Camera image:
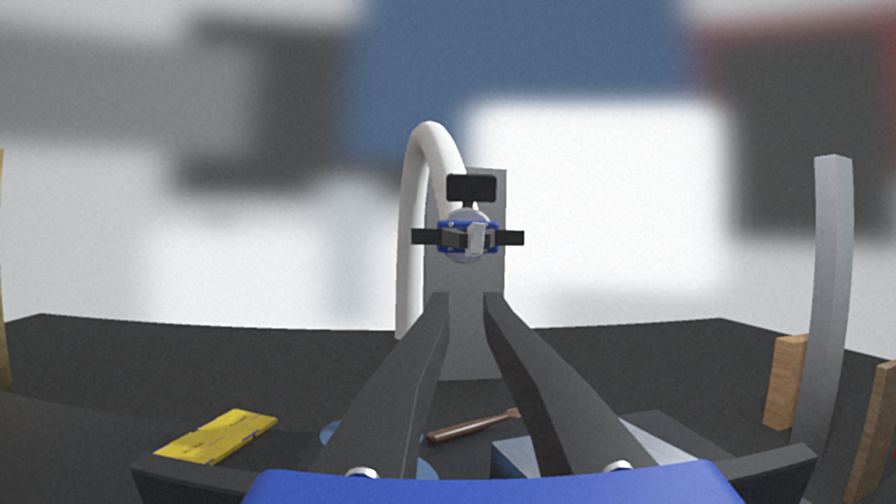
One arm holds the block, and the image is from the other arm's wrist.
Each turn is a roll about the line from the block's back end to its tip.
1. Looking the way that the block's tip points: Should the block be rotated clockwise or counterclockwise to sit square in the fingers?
Clockwise

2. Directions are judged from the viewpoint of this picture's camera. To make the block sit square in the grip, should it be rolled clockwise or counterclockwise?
Counterclockwise

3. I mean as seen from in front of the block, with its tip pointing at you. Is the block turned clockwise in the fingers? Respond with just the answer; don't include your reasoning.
Yes
